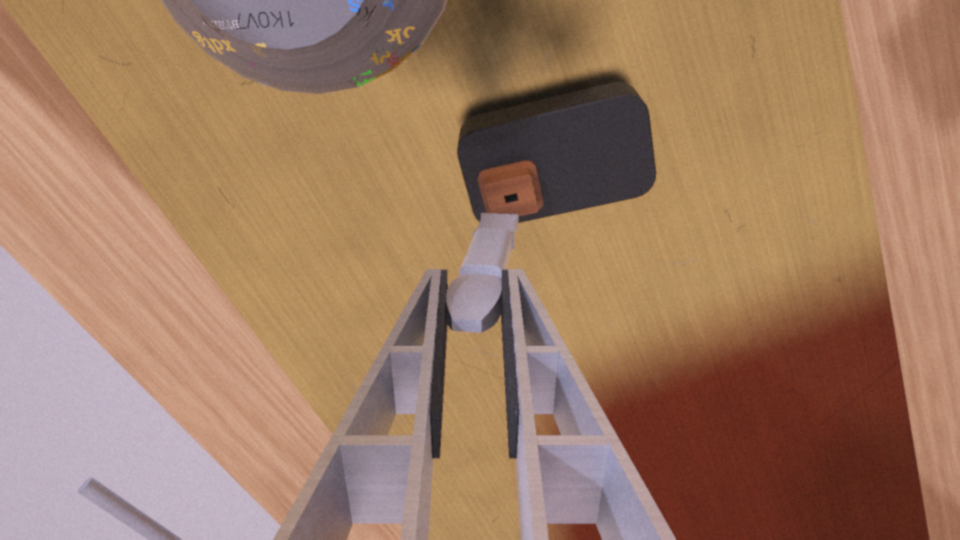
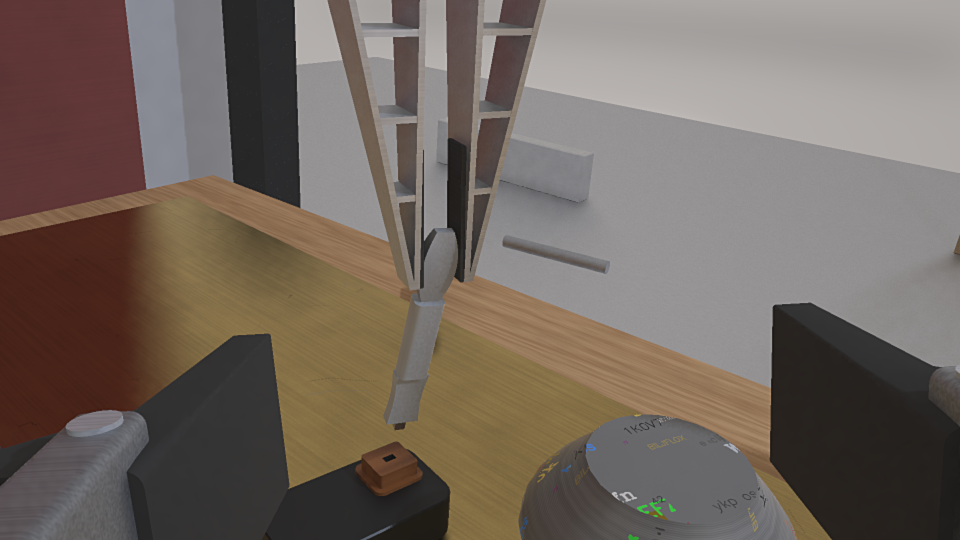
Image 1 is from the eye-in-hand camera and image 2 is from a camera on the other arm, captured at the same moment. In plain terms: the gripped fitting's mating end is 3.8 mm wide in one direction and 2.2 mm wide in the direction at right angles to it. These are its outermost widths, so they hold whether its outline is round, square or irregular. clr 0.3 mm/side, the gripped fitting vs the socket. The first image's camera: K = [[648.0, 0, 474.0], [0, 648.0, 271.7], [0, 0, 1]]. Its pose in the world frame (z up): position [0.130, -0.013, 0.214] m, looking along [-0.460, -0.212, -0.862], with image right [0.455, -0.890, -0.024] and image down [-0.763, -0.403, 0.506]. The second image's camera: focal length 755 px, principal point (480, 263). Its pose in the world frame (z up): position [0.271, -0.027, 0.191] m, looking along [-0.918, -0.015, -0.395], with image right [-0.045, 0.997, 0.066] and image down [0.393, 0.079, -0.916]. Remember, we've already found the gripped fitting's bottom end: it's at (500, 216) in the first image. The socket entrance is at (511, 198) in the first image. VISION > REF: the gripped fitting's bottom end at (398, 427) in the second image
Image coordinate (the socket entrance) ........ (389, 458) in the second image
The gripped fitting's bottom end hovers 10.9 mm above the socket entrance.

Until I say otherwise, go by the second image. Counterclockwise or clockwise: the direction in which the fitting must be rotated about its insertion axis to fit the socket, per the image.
counterclockwise

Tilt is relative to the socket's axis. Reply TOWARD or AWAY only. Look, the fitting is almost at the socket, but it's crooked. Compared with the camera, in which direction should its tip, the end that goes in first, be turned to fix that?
TOWARD
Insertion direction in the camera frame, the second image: [-0.07, 0.92, 0.40]
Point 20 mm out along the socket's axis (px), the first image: (512, 226)
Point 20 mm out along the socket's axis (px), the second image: (390, 409)
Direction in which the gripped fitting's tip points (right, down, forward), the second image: [-0.22, 0.84, 0.49]

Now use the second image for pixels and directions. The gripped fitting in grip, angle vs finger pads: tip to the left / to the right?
Left
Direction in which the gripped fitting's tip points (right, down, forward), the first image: [0.12, -0.34, 0.93]

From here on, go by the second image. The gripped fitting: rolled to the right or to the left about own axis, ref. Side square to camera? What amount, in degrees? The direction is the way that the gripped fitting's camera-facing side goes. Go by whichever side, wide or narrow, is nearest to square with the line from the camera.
Can't tell exactly from this view: somewhere between 9.0 degrees right and 44.0 degrees right. I'd look again from closer, or from another side.

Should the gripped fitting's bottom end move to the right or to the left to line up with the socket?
Left

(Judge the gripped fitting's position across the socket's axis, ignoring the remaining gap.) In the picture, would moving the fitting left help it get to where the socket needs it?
Yes
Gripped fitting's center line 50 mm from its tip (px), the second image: (425, 310)
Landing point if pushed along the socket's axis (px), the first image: (500, 202)
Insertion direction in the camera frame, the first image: [0.02, -0.51, 0.86]

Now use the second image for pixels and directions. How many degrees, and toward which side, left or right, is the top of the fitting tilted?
8.6 degrees, right

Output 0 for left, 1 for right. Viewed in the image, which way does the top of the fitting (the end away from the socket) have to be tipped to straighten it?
0

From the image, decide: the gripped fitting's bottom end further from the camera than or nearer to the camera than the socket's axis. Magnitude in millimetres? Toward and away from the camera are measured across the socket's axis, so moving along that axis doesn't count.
Further, 2.5 mm

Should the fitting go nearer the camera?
Yes
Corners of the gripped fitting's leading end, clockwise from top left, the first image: (495, 213), (505, 214), (505, 219), (495, 219)
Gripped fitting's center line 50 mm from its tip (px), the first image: (483, 273)
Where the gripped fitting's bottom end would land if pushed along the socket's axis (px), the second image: (397, 453)

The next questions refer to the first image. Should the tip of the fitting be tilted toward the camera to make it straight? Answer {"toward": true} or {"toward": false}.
{"toward": true}

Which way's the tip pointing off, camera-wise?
Away from the camera.
